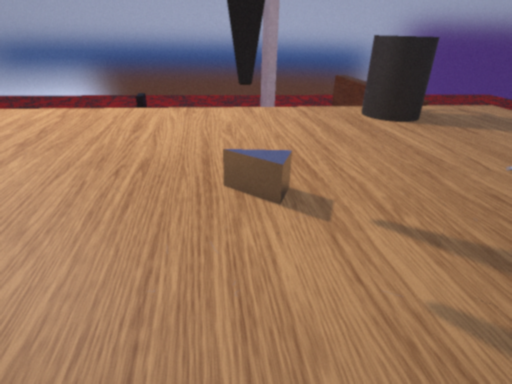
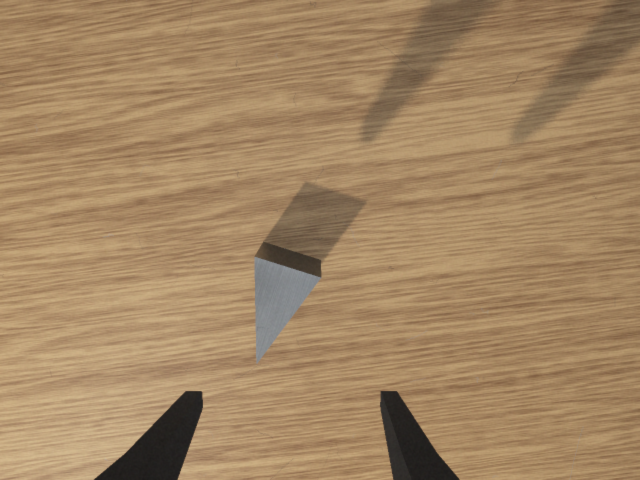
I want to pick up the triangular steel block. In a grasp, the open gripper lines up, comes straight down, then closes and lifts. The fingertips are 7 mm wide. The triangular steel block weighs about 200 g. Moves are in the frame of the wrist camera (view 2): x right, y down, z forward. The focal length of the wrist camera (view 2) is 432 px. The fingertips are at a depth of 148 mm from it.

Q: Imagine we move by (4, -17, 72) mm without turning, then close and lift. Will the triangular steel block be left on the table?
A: No
